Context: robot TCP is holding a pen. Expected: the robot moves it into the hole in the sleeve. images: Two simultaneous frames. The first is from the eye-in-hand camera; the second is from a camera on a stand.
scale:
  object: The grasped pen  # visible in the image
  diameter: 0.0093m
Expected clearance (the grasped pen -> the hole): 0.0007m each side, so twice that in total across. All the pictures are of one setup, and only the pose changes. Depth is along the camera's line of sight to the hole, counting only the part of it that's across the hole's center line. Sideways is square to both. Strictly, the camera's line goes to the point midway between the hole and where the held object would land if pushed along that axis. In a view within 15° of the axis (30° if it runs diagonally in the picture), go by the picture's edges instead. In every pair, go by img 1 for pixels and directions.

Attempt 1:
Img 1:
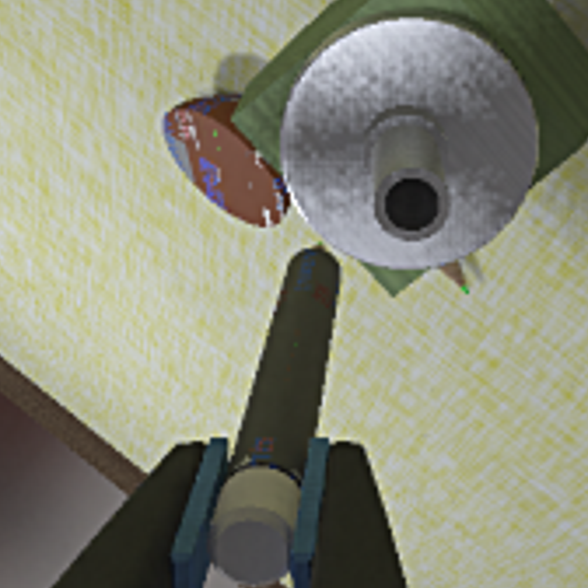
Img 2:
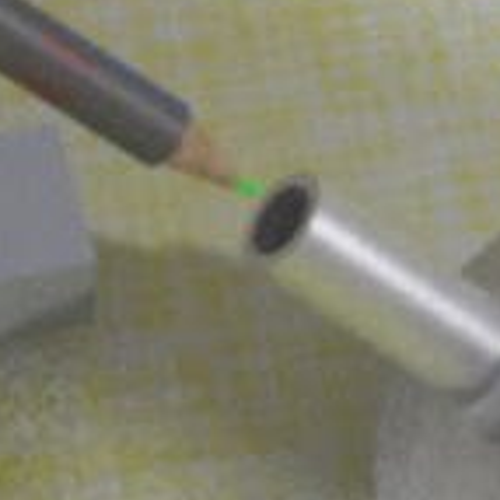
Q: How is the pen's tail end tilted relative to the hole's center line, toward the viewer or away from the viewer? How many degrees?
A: 0.8° toward

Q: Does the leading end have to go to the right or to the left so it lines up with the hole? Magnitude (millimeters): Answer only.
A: 17 mm right
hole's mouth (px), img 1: x=412, y=204
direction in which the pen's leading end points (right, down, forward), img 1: [0.01, -0.29, 0.96]
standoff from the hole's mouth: 15 mm

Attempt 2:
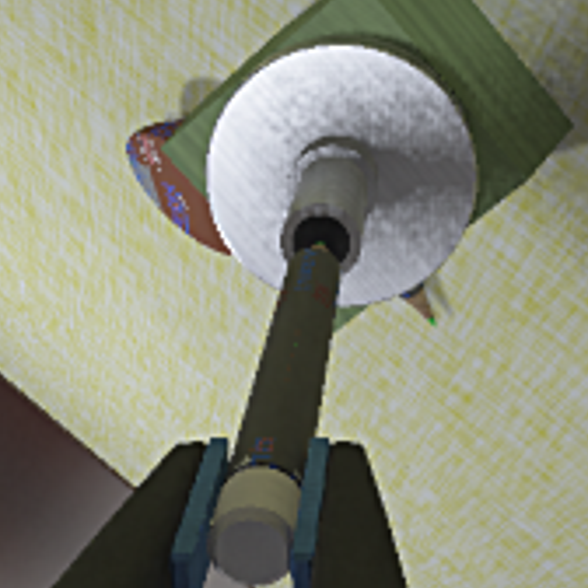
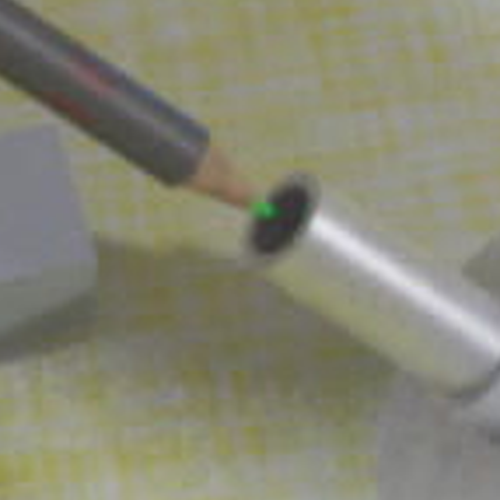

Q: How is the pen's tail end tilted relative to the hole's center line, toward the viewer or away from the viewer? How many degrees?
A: 0.0°

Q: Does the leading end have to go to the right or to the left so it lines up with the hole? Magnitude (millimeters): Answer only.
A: 0 mm
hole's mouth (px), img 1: x=321, y=242
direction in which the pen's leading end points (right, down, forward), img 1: [0.01, -0.29, 0.96]
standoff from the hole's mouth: 1 mm

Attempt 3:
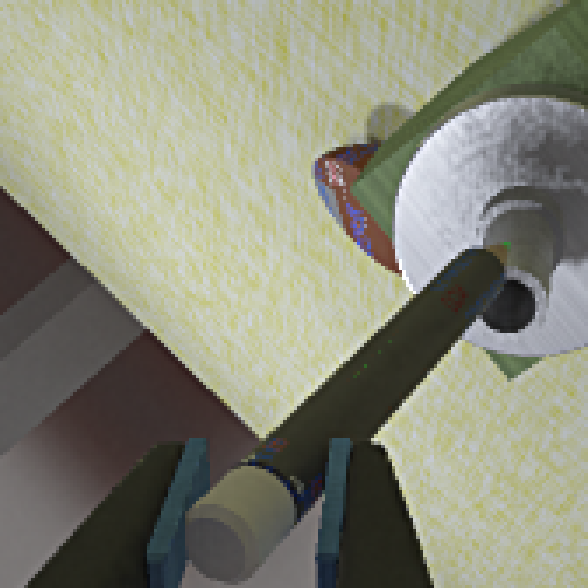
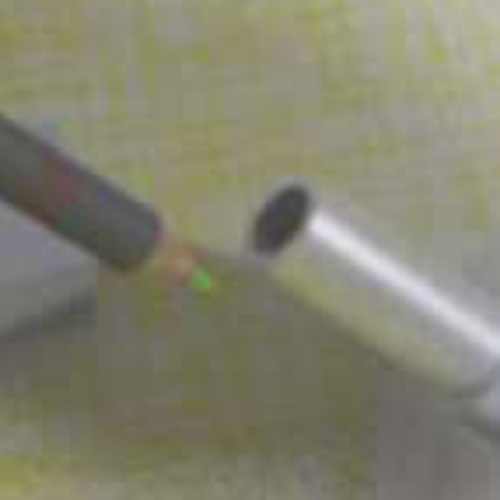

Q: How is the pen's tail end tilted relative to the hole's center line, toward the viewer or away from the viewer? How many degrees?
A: 3.0° away
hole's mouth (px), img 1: x=507, y=305
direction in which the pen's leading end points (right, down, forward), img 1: [0.37, -0.29, 0.88]
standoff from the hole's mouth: 2 mm

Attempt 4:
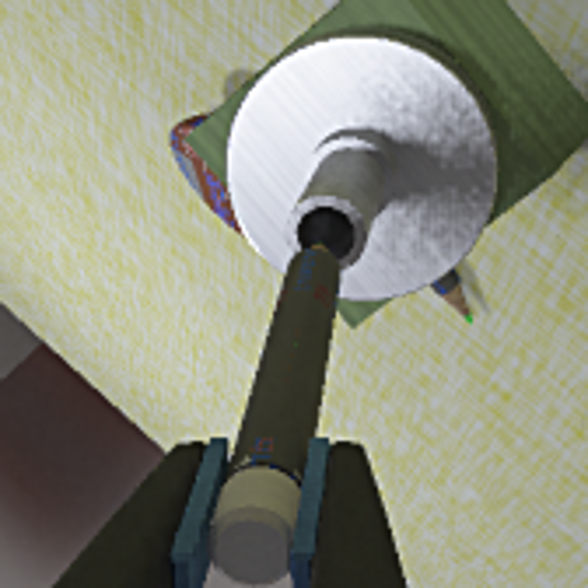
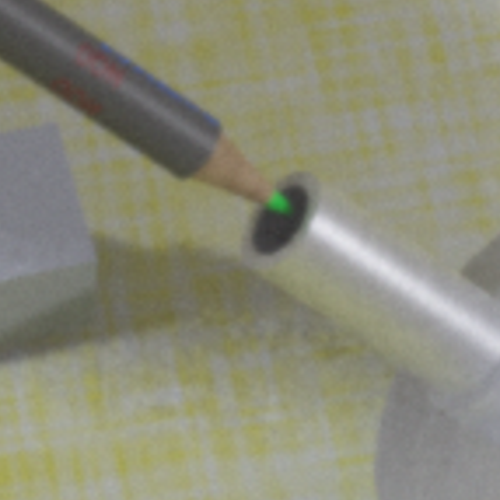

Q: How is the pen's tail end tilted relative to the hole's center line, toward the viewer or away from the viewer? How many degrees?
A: 1.7° toward

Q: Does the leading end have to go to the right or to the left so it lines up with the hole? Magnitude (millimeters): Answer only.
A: 0 mm
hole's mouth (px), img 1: x=326, y=235
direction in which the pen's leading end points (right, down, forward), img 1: [0.01, -0.29, 0.96]
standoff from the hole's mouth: 0 mm
